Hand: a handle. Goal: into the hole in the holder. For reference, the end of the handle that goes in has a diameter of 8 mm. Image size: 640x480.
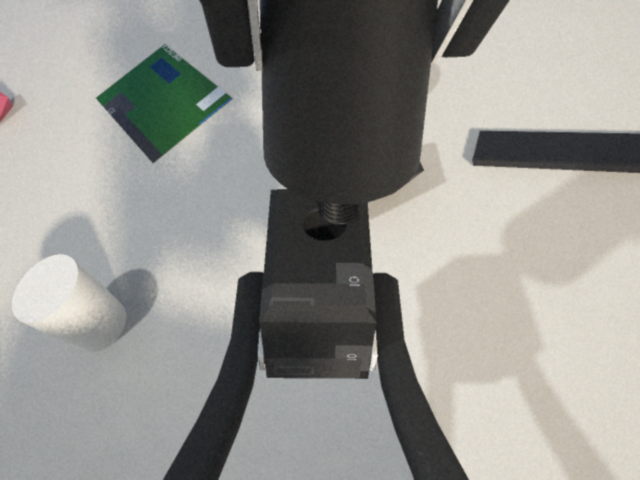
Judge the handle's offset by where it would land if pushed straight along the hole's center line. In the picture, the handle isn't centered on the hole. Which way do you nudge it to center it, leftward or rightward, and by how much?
Leftward, 3.1 mm
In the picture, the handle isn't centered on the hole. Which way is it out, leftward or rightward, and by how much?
Rightward, 3.1 mm
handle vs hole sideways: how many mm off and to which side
3.1 mm, right
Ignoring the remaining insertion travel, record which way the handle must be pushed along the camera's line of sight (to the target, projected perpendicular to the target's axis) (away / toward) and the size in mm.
Toward, 3.3 mm
